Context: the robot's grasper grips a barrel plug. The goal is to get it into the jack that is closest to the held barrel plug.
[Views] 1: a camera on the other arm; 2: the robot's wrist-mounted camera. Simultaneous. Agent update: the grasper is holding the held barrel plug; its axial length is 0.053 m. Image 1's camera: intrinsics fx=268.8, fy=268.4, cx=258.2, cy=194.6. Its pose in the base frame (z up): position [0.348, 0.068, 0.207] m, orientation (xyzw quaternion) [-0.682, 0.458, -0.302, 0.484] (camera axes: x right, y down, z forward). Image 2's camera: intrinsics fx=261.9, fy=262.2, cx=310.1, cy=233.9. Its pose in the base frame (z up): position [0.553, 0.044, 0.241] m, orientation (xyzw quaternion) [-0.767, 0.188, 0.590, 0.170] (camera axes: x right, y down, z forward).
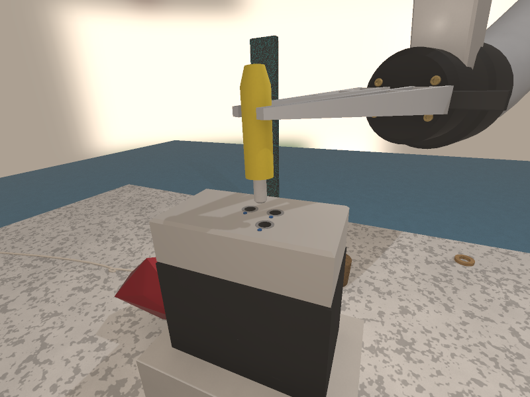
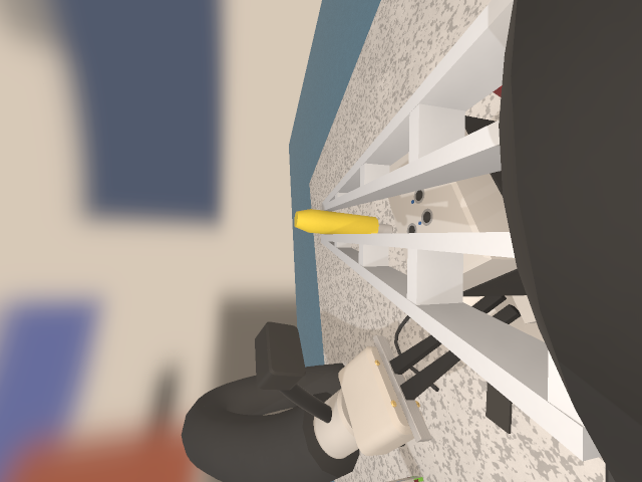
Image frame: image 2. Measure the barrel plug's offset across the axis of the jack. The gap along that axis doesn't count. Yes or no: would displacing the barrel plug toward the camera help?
Yes
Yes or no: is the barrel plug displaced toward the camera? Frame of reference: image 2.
No
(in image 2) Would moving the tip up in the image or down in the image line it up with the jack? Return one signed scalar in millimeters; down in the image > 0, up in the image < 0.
-0.1
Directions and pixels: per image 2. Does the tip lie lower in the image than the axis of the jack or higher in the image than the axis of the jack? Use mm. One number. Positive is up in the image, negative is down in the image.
-0.1
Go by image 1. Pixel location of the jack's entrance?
(264, 224)
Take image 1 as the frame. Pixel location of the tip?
(260, 201)
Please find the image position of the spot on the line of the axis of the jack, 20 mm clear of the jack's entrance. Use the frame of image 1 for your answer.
(263, 181)
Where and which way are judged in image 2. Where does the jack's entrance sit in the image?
(411, 230)
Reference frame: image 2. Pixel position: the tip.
(391, 229)
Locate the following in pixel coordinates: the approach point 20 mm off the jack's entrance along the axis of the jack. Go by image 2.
(378, 229)
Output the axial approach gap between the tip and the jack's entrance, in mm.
11.3 mm
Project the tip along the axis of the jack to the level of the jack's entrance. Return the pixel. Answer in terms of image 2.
(409, 230)
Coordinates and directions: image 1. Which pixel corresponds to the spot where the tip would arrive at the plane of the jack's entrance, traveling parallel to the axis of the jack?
(261, 225)
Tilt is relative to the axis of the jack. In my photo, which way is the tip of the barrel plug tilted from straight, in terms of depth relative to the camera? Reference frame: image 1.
Toward the camera
